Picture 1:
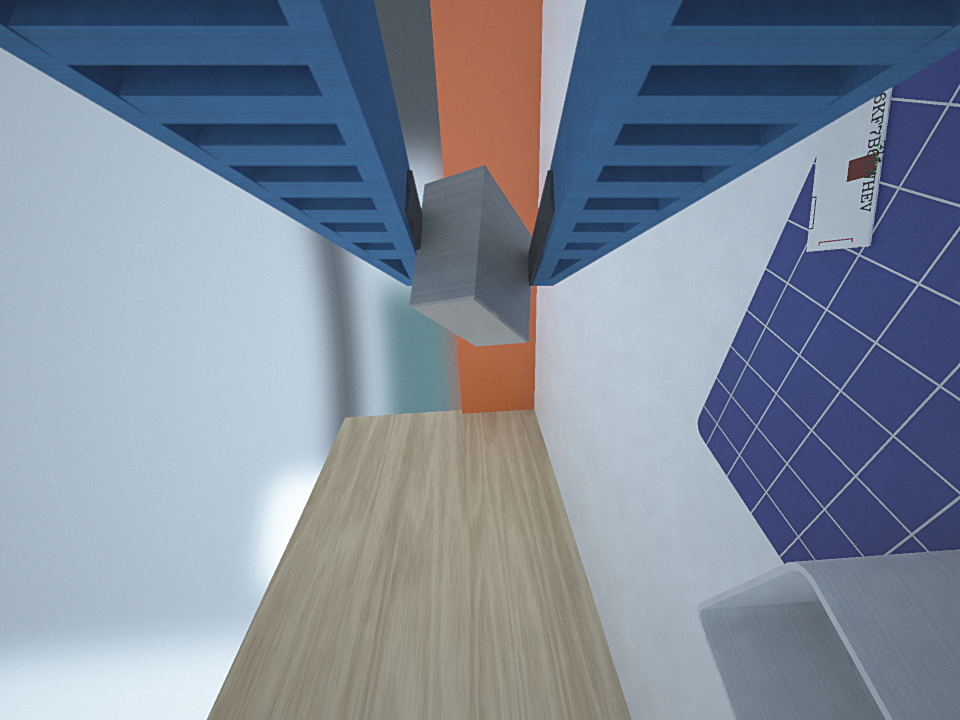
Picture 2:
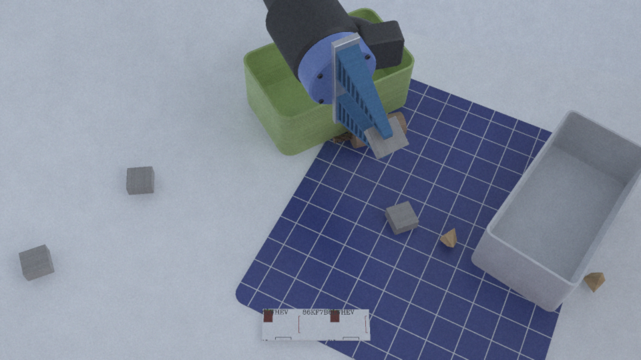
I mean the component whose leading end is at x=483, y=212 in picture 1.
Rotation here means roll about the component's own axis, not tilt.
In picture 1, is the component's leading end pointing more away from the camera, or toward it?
away
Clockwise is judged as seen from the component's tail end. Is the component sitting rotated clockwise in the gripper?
no
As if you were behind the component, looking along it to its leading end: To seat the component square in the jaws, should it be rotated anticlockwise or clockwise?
clockwise
